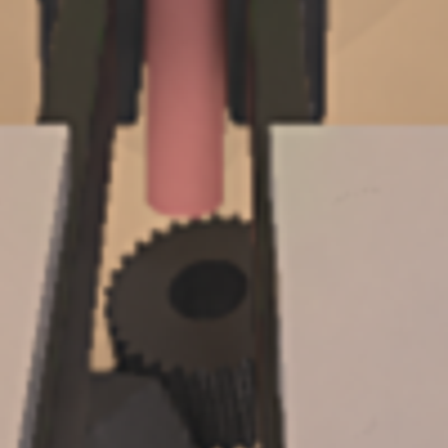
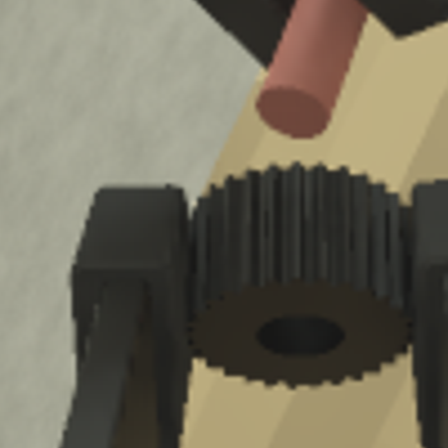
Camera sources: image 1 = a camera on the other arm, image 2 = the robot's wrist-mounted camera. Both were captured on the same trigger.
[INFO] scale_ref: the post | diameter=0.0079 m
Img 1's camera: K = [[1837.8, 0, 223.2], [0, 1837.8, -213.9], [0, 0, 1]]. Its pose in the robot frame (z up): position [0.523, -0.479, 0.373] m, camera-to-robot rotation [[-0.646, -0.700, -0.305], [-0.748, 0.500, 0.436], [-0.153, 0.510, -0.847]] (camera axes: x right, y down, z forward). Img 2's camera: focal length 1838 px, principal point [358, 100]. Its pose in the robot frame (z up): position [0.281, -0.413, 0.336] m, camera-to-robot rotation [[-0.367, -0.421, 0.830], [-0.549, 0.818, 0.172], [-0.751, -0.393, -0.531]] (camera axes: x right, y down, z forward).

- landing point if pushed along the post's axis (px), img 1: [209, 179]
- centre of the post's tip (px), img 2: [292, 113]
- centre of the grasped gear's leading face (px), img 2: [300, 223]
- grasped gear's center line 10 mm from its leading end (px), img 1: [220, 355]
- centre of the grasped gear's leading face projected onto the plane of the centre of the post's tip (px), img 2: [333, 131]
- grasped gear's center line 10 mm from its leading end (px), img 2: [300, 311]
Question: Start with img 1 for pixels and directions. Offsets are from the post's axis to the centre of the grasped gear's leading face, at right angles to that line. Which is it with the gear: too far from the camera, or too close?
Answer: Too far from the camera, 4.0 mm.
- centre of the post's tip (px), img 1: [184, 198]
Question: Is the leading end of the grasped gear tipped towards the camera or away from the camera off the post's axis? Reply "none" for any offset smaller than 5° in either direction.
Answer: towards
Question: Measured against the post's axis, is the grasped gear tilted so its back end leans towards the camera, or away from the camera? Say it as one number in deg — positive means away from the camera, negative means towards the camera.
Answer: 15.3
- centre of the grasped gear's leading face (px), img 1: [208, 289]
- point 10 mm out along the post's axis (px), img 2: [265, 184]
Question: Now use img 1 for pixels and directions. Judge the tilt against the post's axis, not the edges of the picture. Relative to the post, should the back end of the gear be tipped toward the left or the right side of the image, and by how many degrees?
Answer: Toward the left side, 8.0 degrees
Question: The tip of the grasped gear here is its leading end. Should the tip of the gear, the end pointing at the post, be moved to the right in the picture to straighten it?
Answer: Yes
